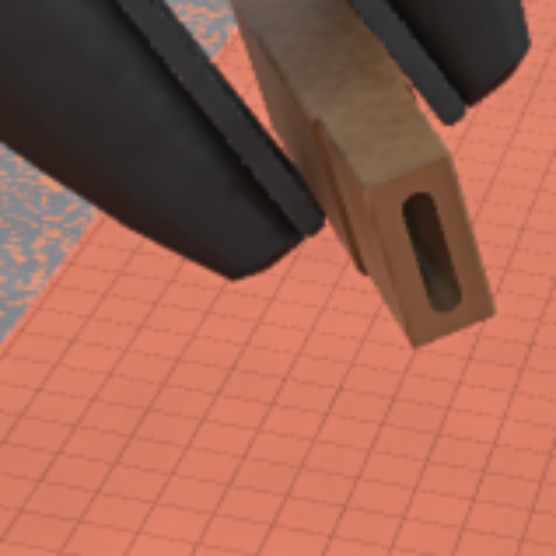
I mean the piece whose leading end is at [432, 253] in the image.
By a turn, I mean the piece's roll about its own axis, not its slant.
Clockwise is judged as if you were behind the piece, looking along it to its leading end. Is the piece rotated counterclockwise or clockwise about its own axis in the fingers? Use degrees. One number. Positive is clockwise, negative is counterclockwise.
-19
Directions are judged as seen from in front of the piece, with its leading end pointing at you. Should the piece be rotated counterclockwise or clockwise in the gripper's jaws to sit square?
Counterclockwise
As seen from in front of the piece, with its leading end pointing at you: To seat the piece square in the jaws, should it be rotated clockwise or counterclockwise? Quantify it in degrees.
Counterclockwise, 19°
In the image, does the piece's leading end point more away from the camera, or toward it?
Toward
